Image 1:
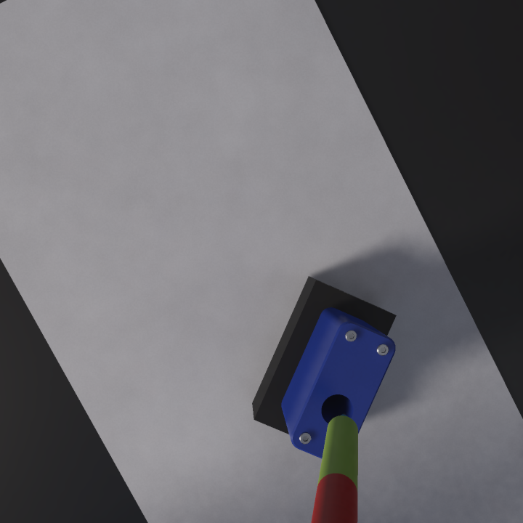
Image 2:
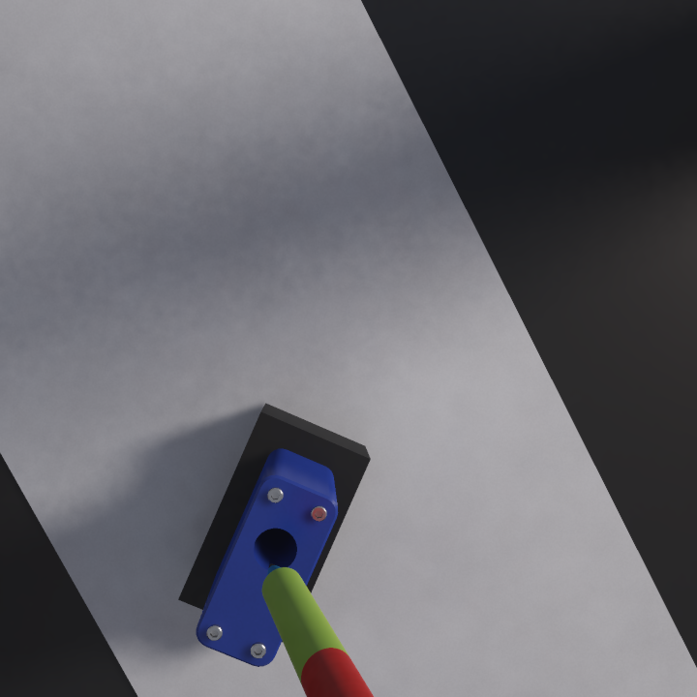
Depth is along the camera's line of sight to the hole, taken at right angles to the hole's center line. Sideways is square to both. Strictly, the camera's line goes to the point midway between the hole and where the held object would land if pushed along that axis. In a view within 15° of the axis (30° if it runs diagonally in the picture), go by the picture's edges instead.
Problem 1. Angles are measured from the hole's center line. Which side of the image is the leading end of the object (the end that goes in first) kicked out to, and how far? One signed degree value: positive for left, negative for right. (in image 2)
13°
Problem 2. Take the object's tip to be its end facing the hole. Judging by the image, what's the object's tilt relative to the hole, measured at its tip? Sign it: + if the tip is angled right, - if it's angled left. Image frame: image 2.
-13°
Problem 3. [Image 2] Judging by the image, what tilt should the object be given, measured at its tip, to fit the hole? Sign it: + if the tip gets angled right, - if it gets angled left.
13°
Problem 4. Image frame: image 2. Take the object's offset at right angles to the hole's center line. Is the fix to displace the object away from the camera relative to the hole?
No
